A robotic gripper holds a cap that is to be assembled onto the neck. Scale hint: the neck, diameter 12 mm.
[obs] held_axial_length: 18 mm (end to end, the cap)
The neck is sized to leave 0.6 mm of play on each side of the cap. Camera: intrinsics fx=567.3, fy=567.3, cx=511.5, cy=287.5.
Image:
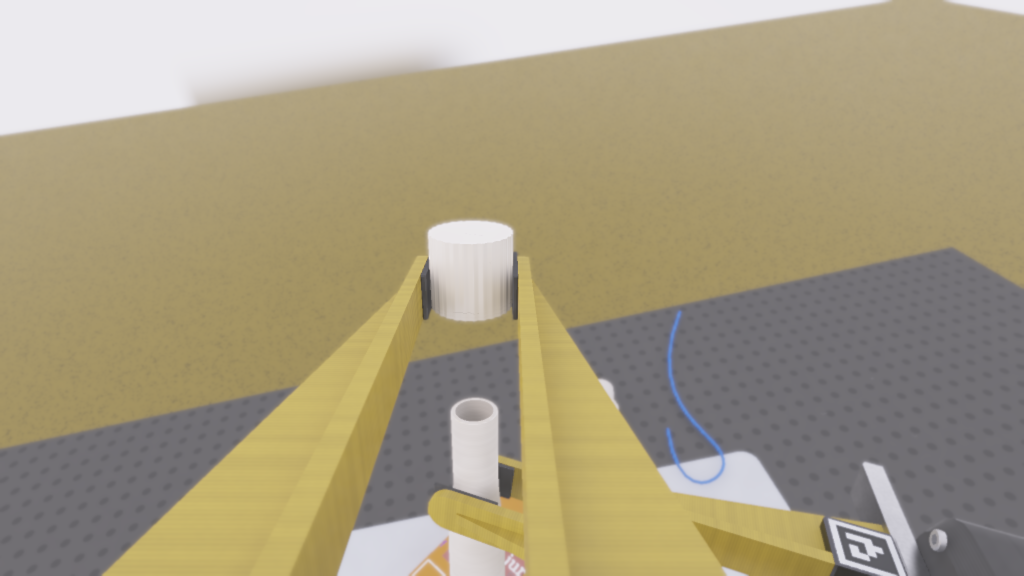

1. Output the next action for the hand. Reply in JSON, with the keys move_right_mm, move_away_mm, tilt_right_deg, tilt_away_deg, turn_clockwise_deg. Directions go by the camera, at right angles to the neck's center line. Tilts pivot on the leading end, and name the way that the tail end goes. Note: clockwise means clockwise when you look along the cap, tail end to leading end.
{"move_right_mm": 0.0, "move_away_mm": 0.0, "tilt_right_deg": 0, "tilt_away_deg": 0, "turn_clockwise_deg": 0}
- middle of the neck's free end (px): (474, 410)
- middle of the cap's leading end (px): (472, 304)
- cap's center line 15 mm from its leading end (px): (471, 243)
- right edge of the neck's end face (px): (497, 409)
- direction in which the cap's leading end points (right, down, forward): [-0.01, 0.93, 0.37]
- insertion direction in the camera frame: [-0.01, 0.93, 0.37]
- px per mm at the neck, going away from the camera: 2.2
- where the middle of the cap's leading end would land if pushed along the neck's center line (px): (474, 410)
